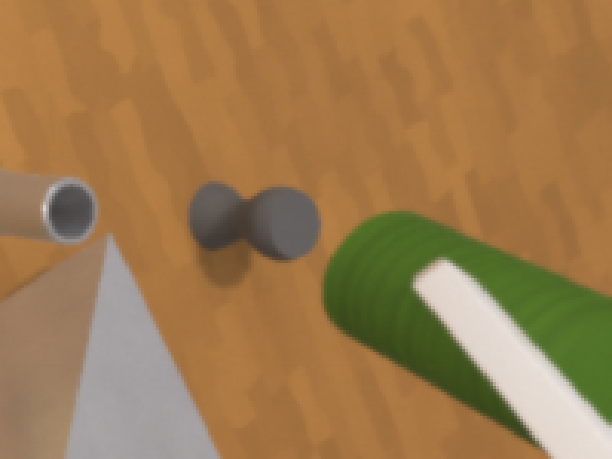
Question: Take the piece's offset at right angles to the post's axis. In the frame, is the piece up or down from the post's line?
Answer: It's down from the line in the frame.
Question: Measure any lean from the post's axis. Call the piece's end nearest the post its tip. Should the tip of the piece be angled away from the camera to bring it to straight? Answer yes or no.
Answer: no
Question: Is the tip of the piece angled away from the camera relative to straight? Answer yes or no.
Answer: yes
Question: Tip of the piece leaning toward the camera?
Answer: No
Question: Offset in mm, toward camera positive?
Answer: -7.3 mm
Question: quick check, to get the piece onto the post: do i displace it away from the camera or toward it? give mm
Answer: toward the camera, 7.3 mm
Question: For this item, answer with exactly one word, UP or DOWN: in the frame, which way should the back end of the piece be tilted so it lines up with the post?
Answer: UP
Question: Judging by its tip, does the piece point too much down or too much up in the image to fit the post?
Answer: up
